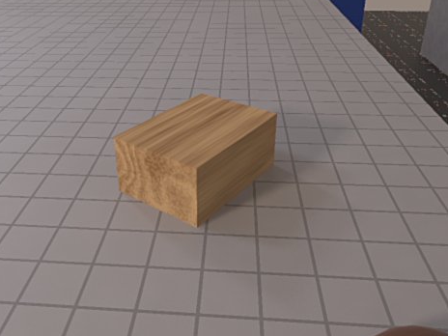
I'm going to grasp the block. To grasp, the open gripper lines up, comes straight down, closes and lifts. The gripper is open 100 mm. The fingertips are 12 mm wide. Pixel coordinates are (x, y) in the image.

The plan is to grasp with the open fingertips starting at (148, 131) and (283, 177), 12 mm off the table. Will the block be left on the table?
No
